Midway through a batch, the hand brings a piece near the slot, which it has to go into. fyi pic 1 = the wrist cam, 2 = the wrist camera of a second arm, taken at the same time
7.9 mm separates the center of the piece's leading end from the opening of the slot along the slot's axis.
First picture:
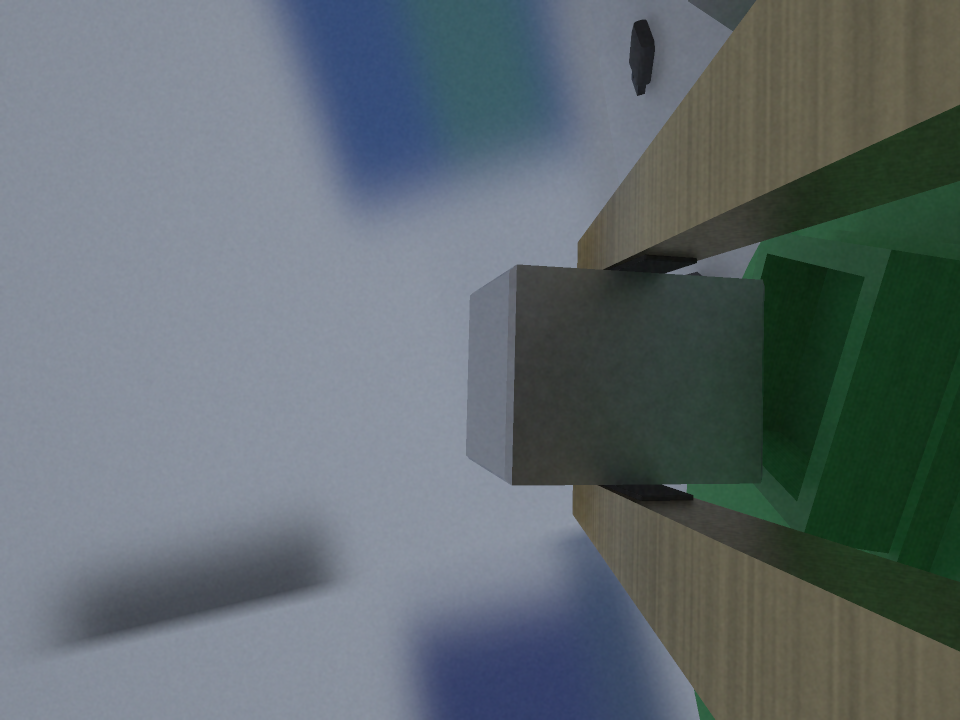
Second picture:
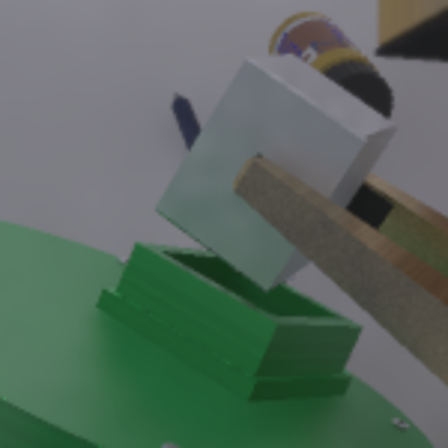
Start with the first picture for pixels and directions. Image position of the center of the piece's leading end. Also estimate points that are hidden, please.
[711, 380]
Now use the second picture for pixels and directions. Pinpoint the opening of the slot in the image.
[252, 285]
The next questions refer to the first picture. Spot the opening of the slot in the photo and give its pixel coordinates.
[780, 363]
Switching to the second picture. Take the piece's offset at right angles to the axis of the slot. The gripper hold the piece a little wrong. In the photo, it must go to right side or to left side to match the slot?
Right side
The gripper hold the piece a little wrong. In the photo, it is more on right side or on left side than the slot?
Left side
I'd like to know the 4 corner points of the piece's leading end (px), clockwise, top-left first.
[157, 212], [204, 195], [302, 266], [263, 291]
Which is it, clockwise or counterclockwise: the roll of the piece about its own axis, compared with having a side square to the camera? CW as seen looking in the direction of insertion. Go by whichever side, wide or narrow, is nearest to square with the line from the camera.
Clockwise
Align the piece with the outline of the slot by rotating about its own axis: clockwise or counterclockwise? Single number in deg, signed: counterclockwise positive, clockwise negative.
-17
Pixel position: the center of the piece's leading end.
[232, 240]
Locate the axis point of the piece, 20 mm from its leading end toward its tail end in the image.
[279, 166]
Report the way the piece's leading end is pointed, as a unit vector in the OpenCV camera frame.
[-0.50, 0.80, 0.34]
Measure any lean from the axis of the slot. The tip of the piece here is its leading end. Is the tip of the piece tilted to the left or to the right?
The tip is tilted to the left.
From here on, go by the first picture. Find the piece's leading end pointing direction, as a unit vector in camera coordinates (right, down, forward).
[0.98, 0.03, 0.21]
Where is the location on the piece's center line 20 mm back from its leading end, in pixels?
[600, 377]
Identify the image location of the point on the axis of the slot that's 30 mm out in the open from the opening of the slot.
[595, 334]
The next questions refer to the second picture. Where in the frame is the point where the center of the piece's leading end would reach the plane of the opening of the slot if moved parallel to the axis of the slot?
[218, 272]
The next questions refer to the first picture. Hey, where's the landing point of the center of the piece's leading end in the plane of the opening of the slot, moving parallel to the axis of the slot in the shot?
[756, 388]
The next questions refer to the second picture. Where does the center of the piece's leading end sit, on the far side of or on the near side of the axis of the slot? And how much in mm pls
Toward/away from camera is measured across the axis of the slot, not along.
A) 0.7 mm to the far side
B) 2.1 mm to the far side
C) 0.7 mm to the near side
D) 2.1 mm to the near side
D
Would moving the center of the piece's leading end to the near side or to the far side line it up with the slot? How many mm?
Far side, 2.1 mm
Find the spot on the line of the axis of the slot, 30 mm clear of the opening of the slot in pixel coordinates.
[305, 163]
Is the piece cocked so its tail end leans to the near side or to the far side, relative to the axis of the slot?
Near side
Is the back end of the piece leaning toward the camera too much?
Yes
